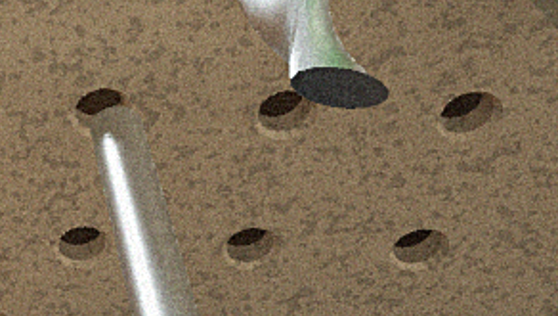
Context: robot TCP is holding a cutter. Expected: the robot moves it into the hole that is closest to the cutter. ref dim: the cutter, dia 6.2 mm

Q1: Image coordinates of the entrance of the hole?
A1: (101, 113)

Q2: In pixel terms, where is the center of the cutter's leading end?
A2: (115, 123)

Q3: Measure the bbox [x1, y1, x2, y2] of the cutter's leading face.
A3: [94, 107, 136, 139]

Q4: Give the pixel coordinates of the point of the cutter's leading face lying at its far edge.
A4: (119, 139)

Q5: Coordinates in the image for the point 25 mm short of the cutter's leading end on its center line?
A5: (155, 279)

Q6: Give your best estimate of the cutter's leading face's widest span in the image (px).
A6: 42 px

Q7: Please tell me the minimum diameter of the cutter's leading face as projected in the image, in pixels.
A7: 32 px

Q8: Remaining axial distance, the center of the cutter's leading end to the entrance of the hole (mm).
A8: 6.3 mm

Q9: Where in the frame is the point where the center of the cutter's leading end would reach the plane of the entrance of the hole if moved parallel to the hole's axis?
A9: (106, 91)

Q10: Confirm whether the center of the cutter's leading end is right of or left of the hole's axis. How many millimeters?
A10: Right, 1.3 mm

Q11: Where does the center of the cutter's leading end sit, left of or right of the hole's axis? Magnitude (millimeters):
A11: Right, 1.3 mm

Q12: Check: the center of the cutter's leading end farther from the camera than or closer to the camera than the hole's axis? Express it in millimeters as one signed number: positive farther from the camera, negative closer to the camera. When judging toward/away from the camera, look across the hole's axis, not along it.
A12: -3.1

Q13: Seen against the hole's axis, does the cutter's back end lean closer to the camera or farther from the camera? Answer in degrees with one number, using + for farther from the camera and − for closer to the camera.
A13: 0

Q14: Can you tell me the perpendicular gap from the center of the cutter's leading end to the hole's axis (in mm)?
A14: 3.4 mm
